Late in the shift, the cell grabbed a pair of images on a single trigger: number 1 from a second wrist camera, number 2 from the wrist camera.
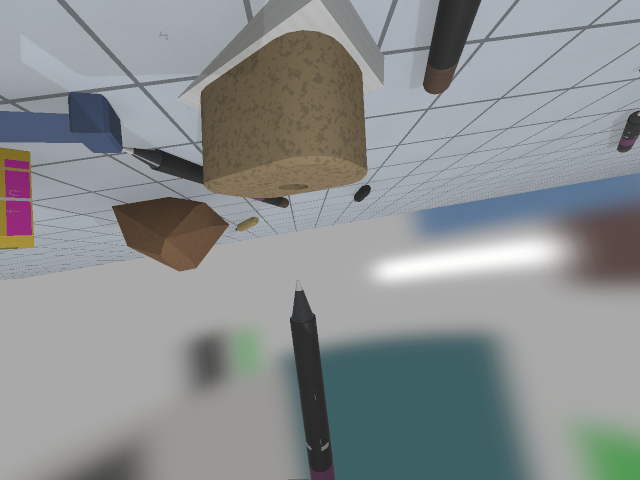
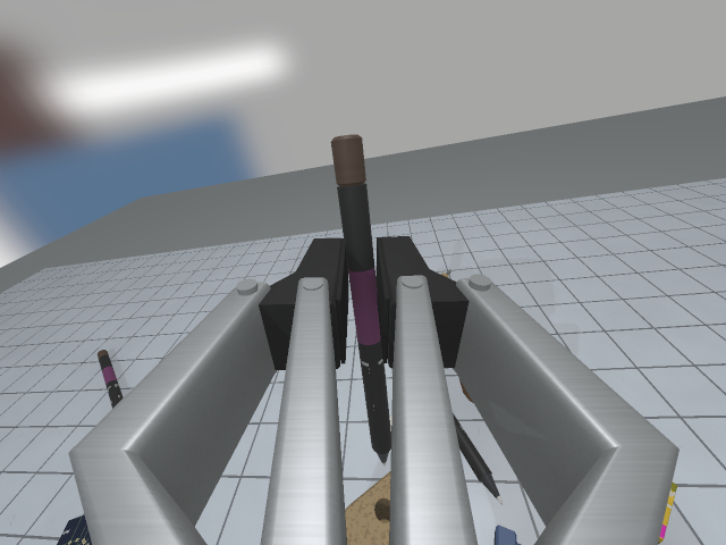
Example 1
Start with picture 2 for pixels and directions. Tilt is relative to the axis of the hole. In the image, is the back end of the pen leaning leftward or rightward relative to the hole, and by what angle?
Leftward, 4.3°
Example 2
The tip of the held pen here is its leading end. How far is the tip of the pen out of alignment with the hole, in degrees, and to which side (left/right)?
4.3 degrees, right
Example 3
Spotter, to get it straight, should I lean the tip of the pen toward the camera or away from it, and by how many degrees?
Away from the camera, 7.0°
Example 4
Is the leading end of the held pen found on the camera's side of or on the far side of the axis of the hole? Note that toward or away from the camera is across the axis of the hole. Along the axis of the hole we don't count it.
far side
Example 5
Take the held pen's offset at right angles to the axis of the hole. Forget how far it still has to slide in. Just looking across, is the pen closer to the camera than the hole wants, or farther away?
farther away
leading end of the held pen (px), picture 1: (297, 280)
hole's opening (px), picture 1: (293, 187)
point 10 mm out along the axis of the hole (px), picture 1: (294, 217)
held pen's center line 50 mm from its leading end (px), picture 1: (314, 414)
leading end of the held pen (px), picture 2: (384, 465)
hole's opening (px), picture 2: (384, 510)
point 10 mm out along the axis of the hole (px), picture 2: (384, 500)
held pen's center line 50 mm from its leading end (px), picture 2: (373, 376)
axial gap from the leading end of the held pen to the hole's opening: 30.9 mm
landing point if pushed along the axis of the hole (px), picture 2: (384, 499)
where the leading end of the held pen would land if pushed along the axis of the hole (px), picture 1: (293, 189)
